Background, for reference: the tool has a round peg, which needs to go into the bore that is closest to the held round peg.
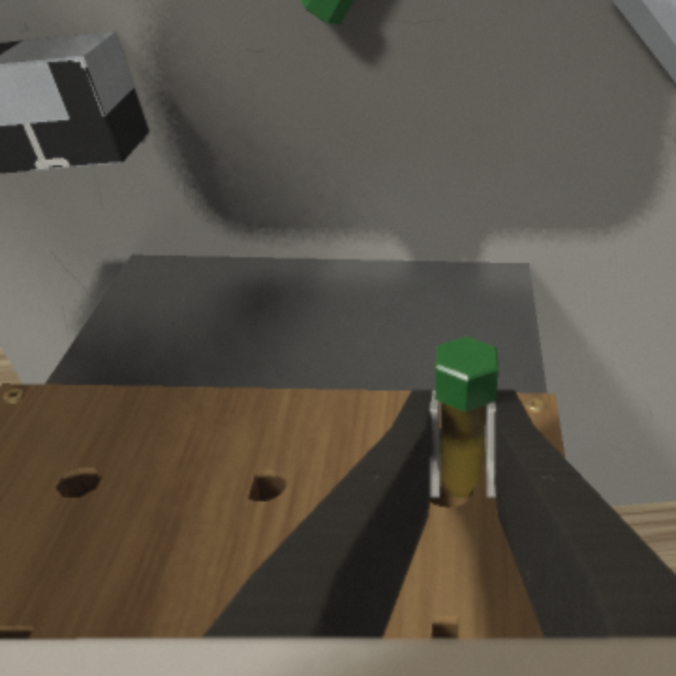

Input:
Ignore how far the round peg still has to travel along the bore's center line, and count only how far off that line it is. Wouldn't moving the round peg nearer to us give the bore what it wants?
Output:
No
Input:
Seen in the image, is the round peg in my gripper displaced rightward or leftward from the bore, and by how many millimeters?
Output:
Rightward, 2.6 mm
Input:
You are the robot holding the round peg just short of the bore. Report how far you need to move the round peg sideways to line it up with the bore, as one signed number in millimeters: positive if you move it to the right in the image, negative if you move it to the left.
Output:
-2.6 mm
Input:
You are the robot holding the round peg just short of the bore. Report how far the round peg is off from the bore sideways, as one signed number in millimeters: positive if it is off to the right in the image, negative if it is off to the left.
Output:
+2.6 mm
